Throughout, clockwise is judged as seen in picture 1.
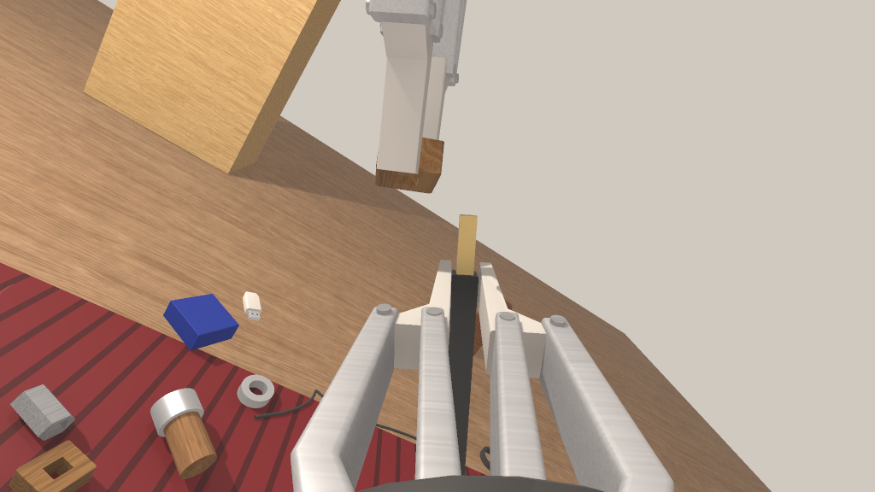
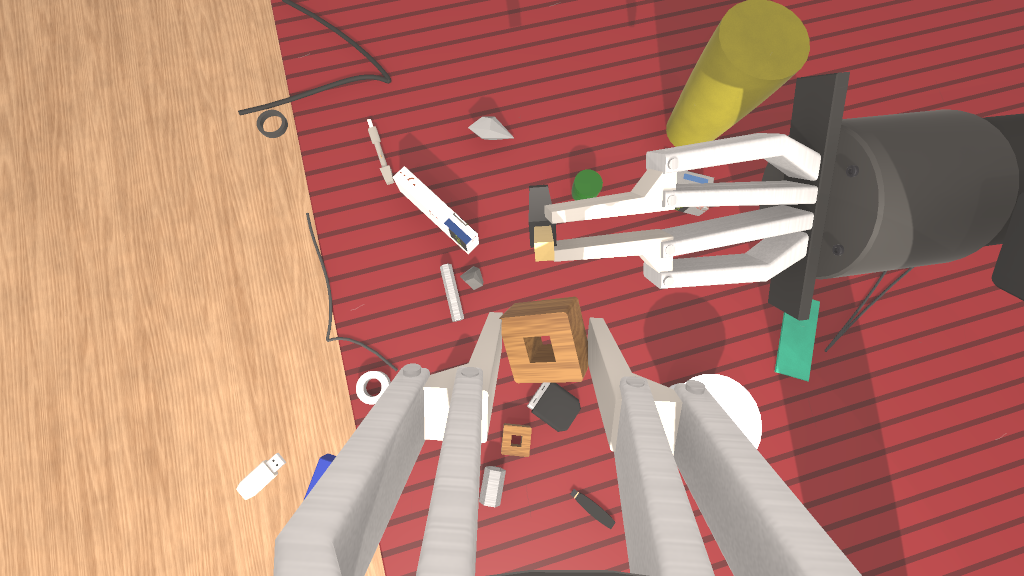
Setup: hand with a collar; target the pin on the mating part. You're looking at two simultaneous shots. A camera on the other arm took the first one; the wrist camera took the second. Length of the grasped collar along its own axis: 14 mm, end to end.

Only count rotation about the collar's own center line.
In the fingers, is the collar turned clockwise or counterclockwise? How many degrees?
clockwise, 17.9 degrees

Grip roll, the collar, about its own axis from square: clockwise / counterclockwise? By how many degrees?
clockwise, 17.9 degrees
